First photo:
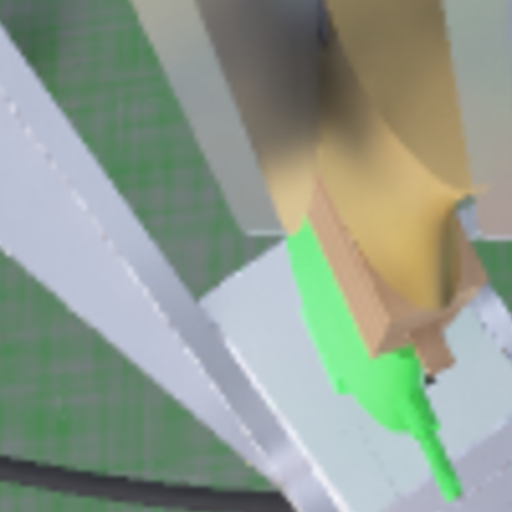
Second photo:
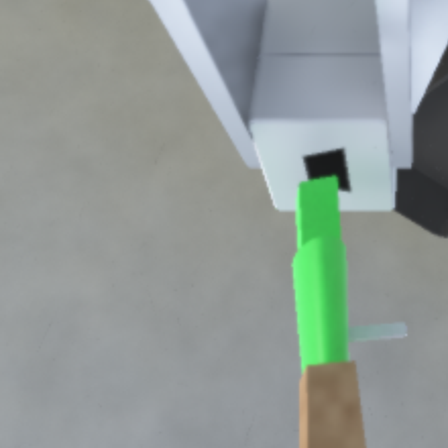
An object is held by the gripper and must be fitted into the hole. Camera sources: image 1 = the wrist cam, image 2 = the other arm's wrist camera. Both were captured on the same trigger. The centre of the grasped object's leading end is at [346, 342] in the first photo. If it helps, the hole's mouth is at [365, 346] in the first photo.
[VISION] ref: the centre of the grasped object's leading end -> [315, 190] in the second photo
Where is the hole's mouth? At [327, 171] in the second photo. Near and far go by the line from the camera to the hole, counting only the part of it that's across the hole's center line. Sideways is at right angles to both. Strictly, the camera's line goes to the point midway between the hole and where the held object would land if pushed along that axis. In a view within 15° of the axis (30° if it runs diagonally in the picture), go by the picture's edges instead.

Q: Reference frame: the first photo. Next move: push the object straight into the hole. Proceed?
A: Not yet. Tilt the object's tail end 9° to the left and 8° away from the viewer, pivoting on its leading end. Turn it 11° anticlockwise, as seen from its tail end. Move the object 1.5 mm to the right. Then guide it straight in.

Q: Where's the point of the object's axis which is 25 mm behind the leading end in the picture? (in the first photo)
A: [364, 251]

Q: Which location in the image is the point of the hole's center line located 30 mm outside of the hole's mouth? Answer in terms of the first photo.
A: [315, 211]

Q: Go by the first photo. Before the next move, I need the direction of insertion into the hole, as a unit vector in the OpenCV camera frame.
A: [0.02, 0.47, 0.88]

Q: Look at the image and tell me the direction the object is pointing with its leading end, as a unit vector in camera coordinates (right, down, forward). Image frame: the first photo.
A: [-0.17, 0.40, 0.90]

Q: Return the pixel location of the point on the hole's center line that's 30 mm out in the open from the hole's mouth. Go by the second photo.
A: [310, 377]

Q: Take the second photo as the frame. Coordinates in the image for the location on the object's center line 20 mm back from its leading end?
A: [323, 330]

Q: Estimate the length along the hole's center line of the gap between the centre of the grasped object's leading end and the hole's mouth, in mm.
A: 3.3

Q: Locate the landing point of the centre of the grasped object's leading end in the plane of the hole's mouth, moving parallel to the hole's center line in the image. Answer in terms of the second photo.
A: [317, 170]

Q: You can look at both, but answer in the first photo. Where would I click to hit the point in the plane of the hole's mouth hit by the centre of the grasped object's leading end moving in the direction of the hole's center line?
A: [351, 355]

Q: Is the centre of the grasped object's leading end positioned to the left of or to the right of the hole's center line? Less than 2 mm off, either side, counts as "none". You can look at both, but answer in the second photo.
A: none

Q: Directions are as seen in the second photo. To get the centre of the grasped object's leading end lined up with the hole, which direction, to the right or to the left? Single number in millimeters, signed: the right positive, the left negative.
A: +1.5
